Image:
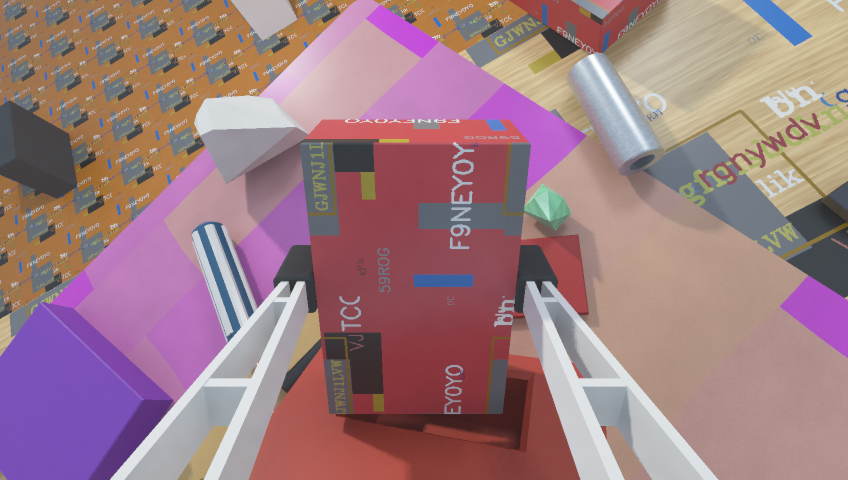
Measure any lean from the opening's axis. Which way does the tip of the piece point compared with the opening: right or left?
Left
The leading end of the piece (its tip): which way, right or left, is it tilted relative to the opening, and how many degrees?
Left, 4°
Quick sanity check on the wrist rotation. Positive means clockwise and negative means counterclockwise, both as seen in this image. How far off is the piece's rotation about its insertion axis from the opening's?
-17°
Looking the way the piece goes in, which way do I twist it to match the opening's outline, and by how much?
Clockwise, 17°
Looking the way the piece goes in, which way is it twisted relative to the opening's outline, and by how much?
Counterclockwise, 17°
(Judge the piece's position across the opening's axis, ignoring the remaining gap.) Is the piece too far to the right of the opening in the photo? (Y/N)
N
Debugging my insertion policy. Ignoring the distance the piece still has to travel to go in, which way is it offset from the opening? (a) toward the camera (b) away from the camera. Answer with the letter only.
b
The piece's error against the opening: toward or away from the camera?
Away
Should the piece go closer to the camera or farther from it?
Closer
